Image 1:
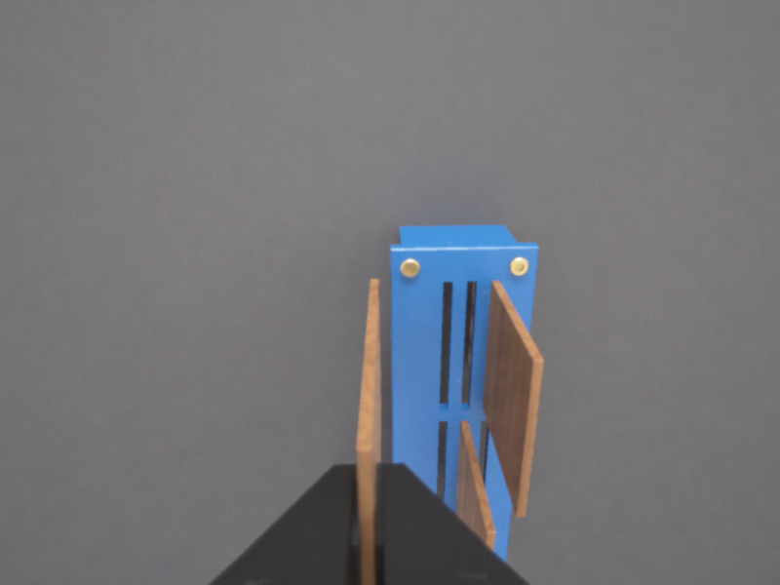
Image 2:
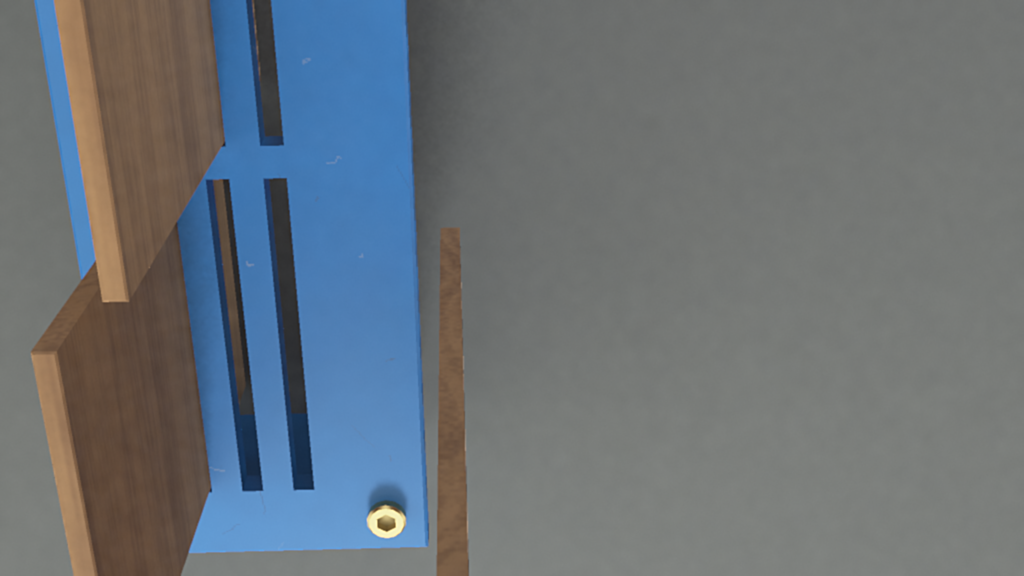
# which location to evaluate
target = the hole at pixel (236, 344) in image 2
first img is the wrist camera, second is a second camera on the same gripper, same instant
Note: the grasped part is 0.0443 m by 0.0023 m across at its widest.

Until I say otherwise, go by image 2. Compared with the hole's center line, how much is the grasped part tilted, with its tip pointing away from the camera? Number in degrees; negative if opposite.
-1.8

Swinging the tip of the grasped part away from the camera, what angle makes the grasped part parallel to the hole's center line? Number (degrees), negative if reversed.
1.8

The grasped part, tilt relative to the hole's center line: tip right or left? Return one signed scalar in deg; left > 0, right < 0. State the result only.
1.2

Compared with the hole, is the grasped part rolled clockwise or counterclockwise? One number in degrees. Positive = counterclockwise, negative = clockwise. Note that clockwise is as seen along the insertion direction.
0.0

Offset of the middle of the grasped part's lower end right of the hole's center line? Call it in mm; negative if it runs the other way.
28

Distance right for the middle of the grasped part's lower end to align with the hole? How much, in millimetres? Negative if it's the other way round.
-28
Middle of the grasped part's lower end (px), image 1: [376, 350]
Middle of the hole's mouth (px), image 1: [468, 349]
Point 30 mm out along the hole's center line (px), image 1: [486, 407]
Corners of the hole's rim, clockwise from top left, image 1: [467, 281], [477, 281], [469, 410], [460, 410]
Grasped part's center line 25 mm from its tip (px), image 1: [374, 396]
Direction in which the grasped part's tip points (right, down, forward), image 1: [-0.01, -0.36, 0.93]
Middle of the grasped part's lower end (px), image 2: [455, 388]
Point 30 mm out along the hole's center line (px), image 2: [187, 472]
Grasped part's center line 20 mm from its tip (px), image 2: [456, 481]
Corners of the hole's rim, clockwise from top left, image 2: [205, 179], [229, 179], [263, 491], [242, 491]
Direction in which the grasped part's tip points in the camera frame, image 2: [-0.04, -0.45, 0.89]
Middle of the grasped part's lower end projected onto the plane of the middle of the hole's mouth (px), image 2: [455, 365]
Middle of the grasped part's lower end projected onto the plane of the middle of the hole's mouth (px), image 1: [376, 340]

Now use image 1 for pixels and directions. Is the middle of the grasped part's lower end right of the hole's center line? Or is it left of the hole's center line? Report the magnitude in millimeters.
27 mm left

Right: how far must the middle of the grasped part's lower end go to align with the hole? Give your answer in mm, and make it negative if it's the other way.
27
